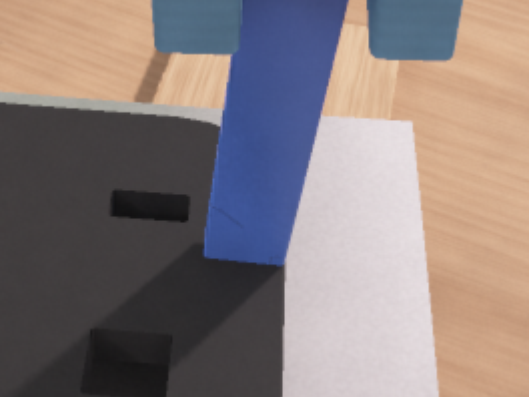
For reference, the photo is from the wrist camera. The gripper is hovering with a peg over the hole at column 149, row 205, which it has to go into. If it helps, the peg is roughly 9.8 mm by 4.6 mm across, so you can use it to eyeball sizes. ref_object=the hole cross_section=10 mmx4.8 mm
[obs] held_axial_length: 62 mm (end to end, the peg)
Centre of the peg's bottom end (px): [245, 245]
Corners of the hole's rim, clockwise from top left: [112, 189], [190, 195], [187, 222], [107, 216]
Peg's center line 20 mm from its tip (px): [265, 142]
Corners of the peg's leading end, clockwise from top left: [205, 225], [286, 234], [284, 266], [203, 257]
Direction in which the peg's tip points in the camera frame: [-0.13, 0.71, 0.69]
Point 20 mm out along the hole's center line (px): [150, 81]
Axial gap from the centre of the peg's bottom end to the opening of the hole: 0.8 mm
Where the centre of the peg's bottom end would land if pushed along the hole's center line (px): [244, 250]
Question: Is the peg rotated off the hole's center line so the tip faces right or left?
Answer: Left
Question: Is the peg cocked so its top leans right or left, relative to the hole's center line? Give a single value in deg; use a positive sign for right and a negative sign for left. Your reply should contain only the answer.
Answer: 3
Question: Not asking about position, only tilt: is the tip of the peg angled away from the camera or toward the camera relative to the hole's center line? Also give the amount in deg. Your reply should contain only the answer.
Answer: Away, 9 deg
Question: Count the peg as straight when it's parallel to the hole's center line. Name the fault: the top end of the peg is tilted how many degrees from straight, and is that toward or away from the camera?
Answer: 9 degrees toward the camera
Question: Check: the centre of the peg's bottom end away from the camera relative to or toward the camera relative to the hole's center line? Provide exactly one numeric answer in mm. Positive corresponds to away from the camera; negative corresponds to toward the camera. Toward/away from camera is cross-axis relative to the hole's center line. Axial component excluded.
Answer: -6.9
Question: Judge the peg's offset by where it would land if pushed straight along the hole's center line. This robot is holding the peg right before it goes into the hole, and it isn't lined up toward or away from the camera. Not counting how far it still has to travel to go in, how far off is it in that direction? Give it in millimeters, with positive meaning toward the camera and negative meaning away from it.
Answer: +6.9 mm
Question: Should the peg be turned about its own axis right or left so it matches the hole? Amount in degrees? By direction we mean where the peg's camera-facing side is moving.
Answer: 0 deg
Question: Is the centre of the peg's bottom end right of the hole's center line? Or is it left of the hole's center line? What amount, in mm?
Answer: Right, 11.8 mm
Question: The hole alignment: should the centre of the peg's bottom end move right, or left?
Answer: Left
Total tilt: 10 deg
